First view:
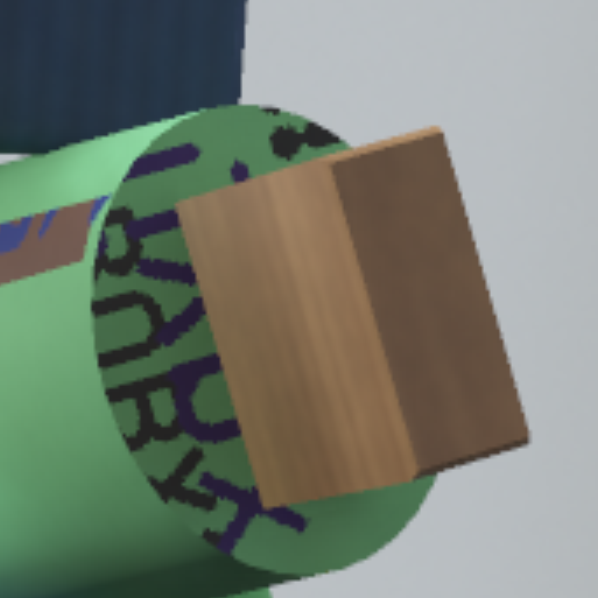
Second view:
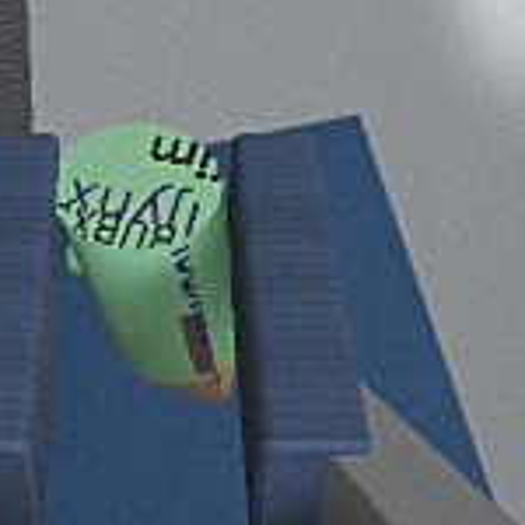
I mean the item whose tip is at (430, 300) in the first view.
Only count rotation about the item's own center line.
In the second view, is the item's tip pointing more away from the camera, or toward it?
away

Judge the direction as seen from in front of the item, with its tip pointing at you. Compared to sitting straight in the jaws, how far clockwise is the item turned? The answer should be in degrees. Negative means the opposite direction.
-18.2
